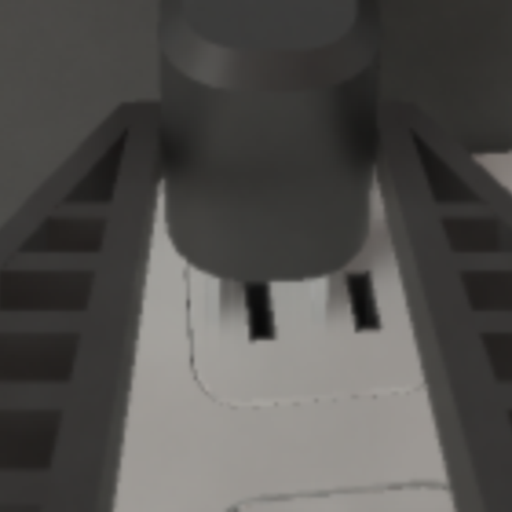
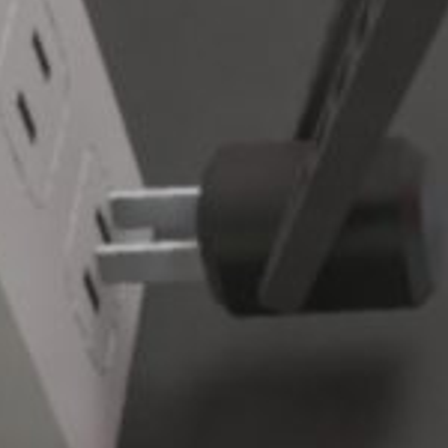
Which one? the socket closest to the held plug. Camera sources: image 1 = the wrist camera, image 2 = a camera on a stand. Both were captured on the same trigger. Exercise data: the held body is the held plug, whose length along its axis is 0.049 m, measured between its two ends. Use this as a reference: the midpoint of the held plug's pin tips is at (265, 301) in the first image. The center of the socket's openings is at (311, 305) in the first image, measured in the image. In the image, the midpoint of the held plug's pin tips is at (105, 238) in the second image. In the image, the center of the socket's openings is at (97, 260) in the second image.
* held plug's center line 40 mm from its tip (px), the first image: (268, 53)
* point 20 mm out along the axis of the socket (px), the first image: (314, 188)
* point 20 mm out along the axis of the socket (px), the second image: (232, 252)
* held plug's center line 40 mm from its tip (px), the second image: (371, 224)
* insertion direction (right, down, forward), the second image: [-1.00, 0.06, 0.01]
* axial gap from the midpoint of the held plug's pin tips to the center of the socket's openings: 0.2 mm
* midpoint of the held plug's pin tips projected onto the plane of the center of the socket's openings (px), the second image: (104, 238)
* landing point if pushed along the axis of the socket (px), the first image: (265, 302)
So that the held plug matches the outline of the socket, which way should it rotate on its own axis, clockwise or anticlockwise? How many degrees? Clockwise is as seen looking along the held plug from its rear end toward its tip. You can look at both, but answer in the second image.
anticlockwise, 5°
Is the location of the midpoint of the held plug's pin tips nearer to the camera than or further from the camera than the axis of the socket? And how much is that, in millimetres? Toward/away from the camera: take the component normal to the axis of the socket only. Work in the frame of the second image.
further, 4.5 mm
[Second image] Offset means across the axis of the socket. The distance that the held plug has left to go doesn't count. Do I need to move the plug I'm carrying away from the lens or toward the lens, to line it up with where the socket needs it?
I need to move it toward the lens.
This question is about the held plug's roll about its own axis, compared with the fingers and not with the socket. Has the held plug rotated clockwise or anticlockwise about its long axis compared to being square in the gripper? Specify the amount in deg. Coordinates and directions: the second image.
0°
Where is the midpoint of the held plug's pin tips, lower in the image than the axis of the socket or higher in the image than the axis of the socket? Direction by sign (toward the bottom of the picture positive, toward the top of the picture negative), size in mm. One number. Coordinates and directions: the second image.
-3.2
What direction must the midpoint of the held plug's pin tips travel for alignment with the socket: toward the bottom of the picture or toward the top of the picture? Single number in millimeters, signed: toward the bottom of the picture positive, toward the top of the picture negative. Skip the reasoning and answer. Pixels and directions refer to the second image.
3.2
